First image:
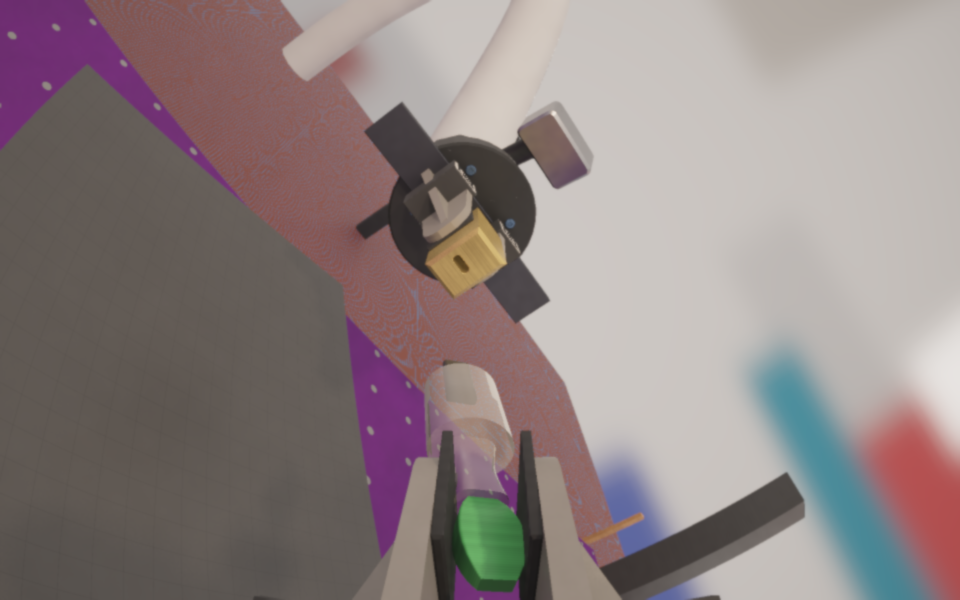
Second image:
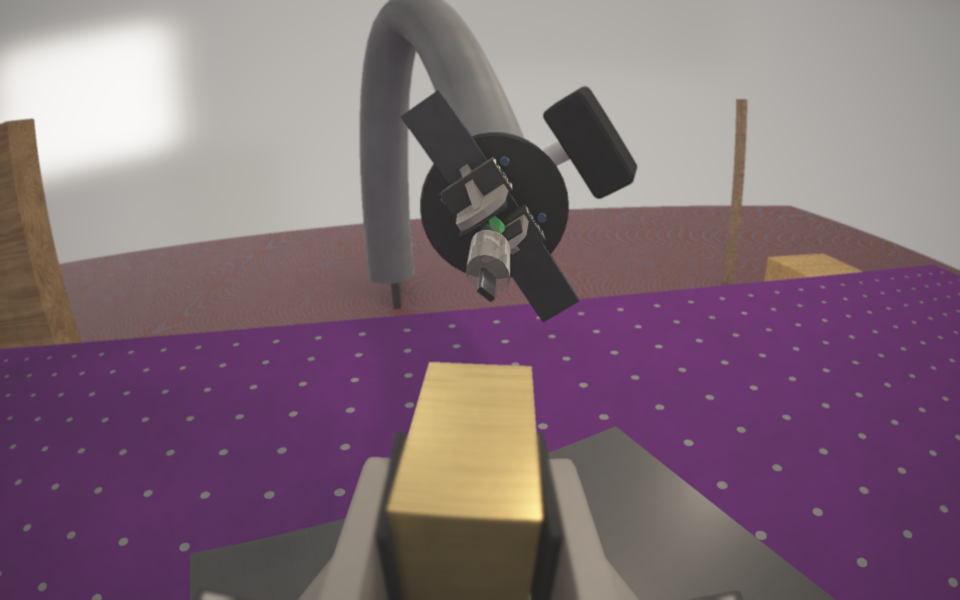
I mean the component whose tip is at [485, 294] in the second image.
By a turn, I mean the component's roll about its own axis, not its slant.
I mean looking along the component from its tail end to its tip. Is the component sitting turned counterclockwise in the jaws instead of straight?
no
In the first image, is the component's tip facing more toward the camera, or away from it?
away
